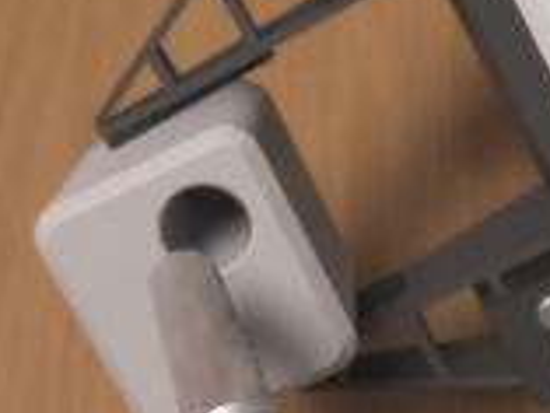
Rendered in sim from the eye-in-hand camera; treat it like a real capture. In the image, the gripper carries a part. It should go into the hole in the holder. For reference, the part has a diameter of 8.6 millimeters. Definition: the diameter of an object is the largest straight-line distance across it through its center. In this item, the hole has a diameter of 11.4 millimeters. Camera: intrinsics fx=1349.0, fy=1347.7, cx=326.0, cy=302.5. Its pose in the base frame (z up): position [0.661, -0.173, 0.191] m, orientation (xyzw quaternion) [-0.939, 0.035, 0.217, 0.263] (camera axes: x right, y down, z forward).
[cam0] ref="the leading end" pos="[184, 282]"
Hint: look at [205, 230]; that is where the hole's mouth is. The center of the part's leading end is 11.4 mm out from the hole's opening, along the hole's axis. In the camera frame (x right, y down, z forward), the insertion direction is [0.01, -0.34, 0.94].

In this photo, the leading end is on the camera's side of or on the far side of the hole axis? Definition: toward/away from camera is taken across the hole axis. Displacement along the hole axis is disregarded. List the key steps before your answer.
Leading end at [184, 282], hole at [205, 230]
Gap along the axis ≈ 11.4 mm
Pushed straight in, it lands at [194, 252]
Its miss has a component of 25.0 px away from the camera
Scale that way ≈ 7.63 px/mm
Offset = 25.0 / 7.63 = 3.3 mm
Answer: far side
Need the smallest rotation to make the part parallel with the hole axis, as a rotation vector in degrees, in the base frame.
[-4, -8, -8]
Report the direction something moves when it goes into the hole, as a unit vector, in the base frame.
[-0.30, 0.77, -0.56]
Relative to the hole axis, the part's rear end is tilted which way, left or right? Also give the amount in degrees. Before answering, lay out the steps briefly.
Leading end at [184, 282]
30 mm back along its center line: [218, 384]
If it were straight, that would be at [151, 383]
The difference has a component of 63.4 px right
At about 10.42 px/mm, that's 63.4 / 10.42 = 6.1 mm
Its rear end leans asin(6.1 / 30) = 12° that way, so its leading end points left
Answer: right, 12 degrees
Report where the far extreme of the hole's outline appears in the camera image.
[192, 271]
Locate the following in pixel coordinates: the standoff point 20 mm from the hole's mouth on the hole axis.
[189, 282]
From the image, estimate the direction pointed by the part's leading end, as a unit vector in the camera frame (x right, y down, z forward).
[-0.20, -0.34, 0.92]
